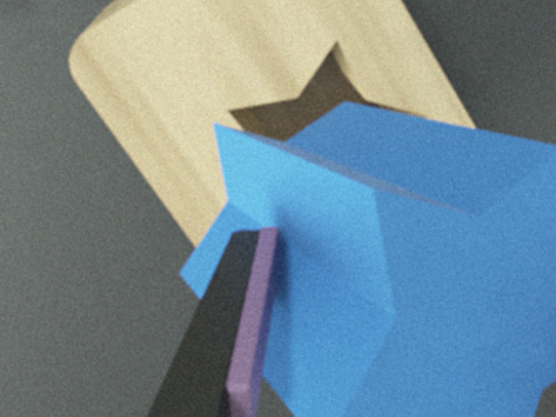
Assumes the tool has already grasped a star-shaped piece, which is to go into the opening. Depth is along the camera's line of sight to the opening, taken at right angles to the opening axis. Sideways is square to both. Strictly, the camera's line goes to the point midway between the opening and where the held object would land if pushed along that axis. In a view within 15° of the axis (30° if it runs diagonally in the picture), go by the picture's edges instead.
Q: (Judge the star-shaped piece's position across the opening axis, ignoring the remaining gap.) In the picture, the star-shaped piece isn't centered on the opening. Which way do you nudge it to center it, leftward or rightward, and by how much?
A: Rightward, 11 mm

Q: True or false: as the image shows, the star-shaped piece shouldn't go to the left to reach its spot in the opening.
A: True

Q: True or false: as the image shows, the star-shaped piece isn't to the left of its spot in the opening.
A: False

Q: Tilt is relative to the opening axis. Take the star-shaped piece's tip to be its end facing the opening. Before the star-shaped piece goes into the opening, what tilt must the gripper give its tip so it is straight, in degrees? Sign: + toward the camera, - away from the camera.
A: +3°

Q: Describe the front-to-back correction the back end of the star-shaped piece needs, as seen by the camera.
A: Leaning away from the camera

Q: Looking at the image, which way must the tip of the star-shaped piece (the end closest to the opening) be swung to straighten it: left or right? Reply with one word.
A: right

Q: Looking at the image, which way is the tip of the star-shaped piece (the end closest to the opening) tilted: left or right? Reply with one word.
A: left

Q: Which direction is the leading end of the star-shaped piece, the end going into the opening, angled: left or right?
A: left
